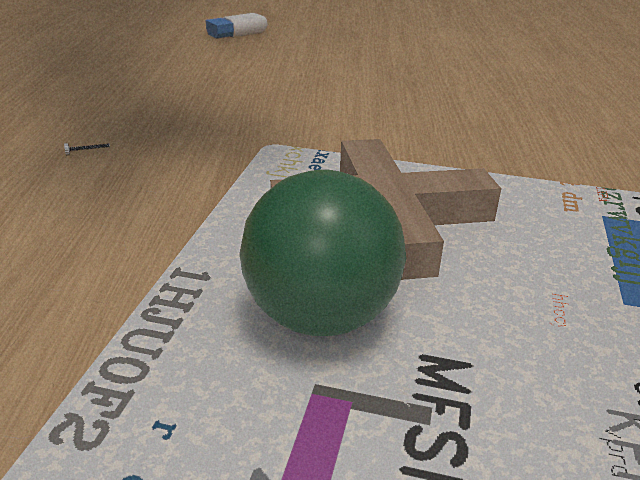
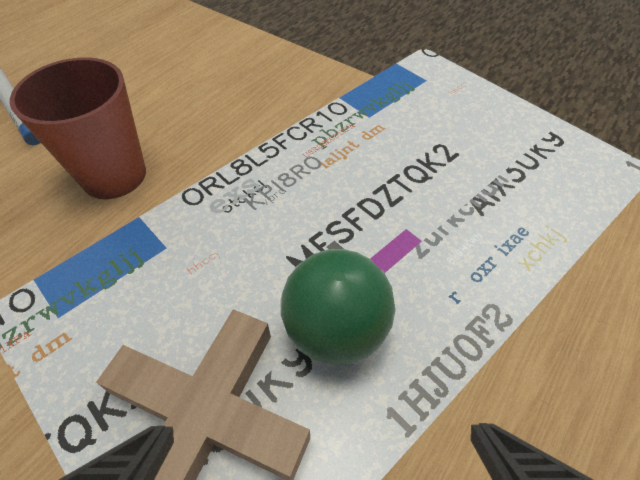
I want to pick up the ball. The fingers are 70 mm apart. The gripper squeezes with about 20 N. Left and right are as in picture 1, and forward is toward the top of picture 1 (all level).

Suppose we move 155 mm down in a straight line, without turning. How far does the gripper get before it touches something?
About 142 mm
